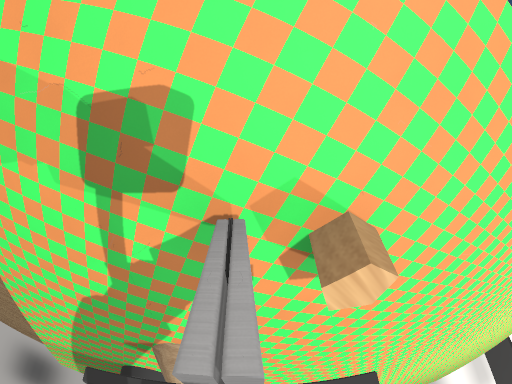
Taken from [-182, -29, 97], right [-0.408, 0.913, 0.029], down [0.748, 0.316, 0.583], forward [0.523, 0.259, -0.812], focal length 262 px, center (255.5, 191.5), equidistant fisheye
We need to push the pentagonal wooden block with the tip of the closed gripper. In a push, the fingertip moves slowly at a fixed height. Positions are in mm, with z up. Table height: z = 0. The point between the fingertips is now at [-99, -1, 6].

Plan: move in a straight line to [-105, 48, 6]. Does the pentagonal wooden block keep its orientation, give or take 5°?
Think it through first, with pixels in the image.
The push goes from [231, 228] to [323, 246].
In the image, it goes mostly right.
The center of mass is at [349, 263]. Projected to the push's height, it's at [344, 247].
The push's line passes through the center of mass.
Pushing right, through the center of mass, slides it with almost no turn.
Answer: Yes
